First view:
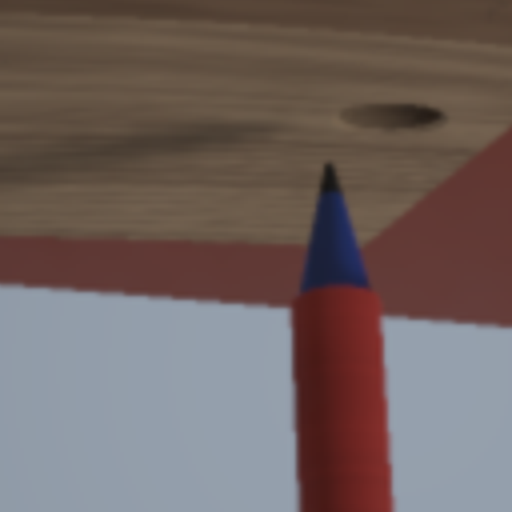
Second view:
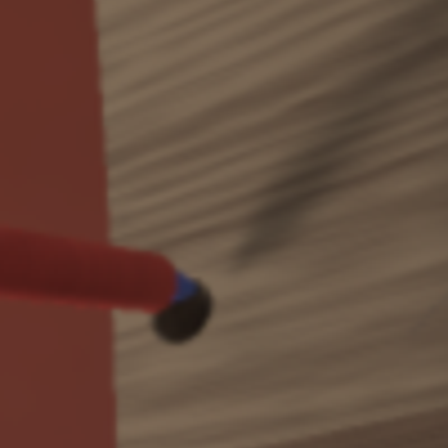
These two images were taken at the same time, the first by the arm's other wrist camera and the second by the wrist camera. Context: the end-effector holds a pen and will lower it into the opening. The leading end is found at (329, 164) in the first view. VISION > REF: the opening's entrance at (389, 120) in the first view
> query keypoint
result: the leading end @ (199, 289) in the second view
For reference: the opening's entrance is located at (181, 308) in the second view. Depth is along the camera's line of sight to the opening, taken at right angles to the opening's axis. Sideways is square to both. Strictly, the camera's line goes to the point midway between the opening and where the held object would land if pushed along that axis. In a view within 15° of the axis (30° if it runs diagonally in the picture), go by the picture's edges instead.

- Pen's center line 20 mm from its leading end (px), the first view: (340, 400)
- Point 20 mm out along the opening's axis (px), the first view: (389, 360)
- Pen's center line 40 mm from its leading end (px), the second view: (14, 264)
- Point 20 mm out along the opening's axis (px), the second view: (95, 259)
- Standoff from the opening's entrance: 4.1 mm
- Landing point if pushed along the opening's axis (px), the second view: (215, 298)
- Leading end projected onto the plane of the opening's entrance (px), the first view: (329, 116)

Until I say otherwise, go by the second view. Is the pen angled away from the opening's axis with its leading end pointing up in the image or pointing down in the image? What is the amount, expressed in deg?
Up, 11°

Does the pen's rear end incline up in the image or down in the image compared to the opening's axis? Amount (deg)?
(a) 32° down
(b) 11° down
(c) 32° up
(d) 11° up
b

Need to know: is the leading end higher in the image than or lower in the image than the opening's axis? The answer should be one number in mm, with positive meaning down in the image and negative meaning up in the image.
-3.2

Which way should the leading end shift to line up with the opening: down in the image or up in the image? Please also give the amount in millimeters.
Down, 3.2 mm

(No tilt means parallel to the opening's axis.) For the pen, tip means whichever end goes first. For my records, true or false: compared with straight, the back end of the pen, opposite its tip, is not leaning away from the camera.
True

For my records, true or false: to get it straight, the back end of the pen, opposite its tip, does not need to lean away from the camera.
False

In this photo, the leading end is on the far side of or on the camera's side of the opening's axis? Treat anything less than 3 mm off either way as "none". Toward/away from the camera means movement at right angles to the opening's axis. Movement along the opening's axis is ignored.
Camera's side

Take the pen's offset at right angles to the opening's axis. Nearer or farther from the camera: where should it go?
farther

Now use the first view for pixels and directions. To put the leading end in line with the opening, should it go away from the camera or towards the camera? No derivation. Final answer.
Away

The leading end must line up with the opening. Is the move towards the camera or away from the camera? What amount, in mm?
Away, 1.1 mm
